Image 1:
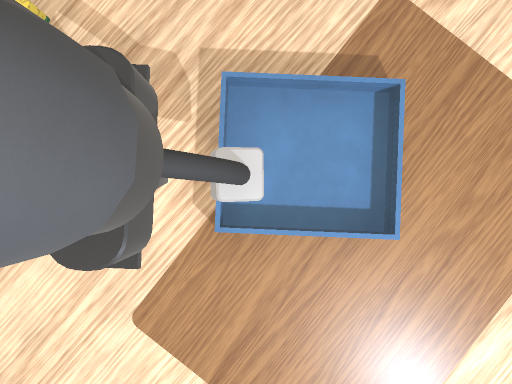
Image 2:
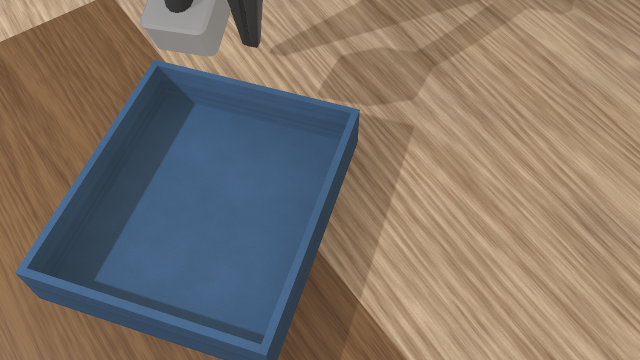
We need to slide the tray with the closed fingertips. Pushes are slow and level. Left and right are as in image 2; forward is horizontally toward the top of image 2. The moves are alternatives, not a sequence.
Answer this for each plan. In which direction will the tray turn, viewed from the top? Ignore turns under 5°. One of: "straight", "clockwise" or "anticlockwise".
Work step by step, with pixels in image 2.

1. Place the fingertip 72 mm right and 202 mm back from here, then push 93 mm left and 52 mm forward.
Center of mass: [208, 205]
Path: [378, 349] to [193, 250]
Looking along the push, its line passes 28 mm left of the center of mass.
Pushing on the left turns it clockwise.
Answer: clockwise

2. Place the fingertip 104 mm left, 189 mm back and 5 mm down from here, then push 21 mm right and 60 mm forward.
Center of mass: [208, 205]
Path: [16, 327] to [84, 220]
Looking along the push, its line passes 60 mm left of the center of mass.
Pushing on the left turns it clockwise.
Answer: clockwise

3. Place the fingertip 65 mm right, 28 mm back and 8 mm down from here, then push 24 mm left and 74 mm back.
Center of mass: [208, 205]
Path: [352, 84] to [313, 181]
Looking along the push, its line passes 50 mm left of the center of mass.
Pushing on the left turns it clockwise.
Answer: clockwise

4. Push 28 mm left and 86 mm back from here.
Center of mass: [208, 205]
Path: [251, 44] to [193, 152]
Looking along the push, its line passes 21 mm right of the center of mass.
Pushing on the right turns it counterclockwise.
Answer: anticlockwise

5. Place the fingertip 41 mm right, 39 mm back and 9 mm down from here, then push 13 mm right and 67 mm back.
Center of mass: [208, 205]
Path: [314, 98] to [337, 188]
Looking along the push, its line passes 73 mm left of the center of mass.
Pushing on the left turns it clockwise.
Answer: clockwise

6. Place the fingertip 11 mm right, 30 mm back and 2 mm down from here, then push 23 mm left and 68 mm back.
Center of mass: [208, 205]
Path: [266, 80] to [221, 170]
Looking along the push, its line passes 1 mm right of the center of mass.
That leaves almost no lever to turn it.
Answer: straight

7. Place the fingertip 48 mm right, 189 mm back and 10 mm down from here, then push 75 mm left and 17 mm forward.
Center of mass: [208, 205]
Path: [327, 329] to [179, 297]
Looking along the push, its line passes 53 mm left of the center of mass.
Pushing on the left turns it clockwise.
Answer: clockwise

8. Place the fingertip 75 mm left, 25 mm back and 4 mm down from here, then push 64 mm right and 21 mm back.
Center of mass: [208, 205]
Path: [131, 78] to [229, 102]
Looking along the push, its line passes 71 mm left of the center of mass.
Pushing on the left turns it clockwise.
Answer: clockwise
